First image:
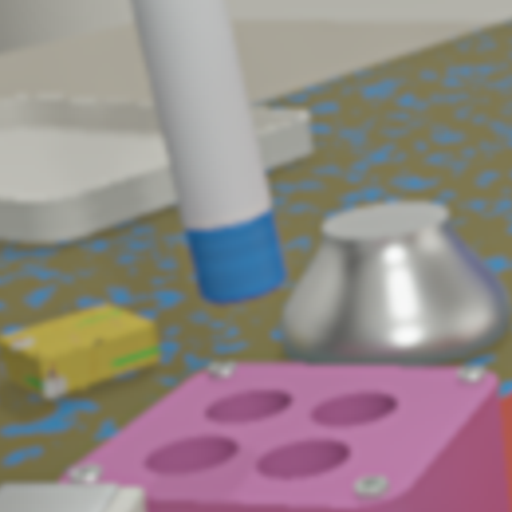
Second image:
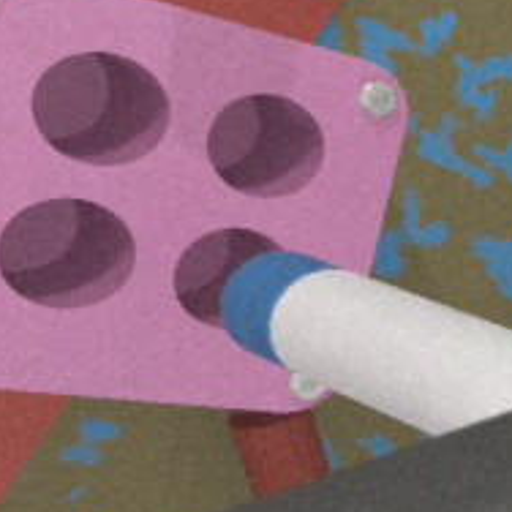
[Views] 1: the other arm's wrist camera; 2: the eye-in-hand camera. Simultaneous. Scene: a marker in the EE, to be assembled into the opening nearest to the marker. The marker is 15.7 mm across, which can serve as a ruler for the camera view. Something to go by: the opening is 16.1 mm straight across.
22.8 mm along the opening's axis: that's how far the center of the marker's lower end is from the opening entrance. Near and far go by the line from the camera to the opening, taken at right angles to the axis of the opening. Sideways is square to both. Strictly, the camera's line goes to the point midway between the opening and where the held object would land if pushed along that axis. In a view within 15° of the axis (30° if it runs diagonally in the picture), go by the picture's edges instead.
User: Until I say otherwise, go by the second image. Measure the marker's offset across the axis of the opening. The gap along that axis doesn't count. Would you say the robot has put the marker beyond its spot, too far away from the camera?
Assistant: No

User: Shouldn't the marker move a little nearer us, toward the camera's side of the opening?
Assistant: No

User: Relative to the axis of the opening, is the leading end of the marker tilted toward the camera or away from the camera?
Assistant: toward

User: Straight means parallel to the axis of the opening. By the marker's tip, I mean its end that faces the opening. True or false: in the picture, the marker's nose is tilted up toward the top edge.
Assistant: False
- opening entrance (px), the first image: [249, 406]
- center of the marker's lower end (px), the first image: [244, 290]
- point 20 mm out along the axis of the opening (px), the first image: [235, 303]
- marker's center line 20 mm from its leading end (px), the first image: [220, 185]
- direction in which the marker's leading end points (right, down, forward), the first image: [0.17, 0.97, 0.19]
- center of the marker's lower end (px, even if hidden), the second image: [277, 302]
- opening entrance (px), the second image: [234, 279]
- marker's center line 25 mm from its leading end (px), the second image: [372, 341]
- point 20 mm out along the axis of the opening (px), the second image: [288, 307]
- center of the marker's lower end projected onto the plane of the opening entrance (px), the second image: [216, 270]
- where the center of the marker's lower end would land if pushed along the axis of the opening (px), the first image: [260, 408]

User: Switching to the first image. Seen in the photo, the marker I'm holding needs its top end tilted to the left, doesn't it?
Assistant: No

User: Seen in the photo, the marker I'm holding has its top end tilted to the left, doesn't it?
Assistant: Yes
